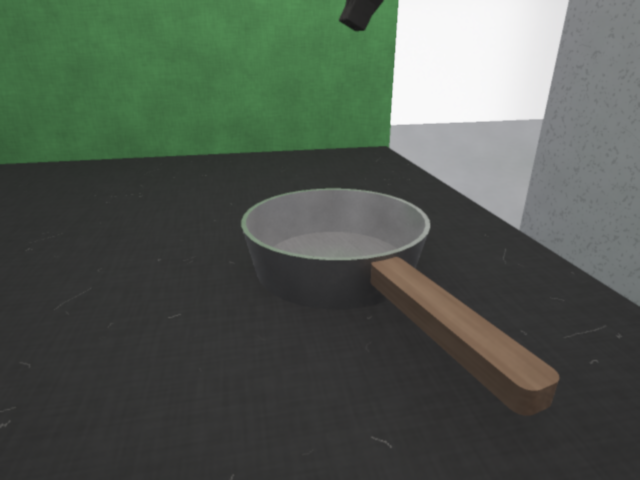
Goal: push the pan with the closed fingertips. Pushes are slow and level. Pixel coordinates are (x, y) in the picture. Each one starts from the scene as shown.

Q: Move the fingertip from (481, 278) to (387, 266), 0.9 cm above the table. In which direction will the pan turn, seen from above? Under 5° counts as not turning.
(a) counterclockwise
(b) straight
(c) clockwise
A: b

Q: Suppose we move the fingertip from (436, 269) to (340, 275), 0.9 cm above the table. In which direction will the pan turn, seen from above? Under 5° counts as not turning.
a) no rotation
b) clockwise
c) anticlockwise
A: b

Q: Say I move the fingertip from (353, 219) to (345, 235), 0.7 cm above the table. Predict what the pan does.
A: It slides along with almost no turn.

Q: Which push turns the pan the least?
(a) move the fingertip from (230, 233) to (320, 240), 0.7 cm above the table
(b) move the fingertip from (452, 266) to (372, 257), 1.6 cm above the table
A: (b)

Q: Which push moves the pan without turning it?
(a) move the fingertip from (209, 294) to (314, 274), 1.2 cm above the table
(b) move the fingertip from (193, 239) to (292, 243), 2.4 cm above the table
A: (b)
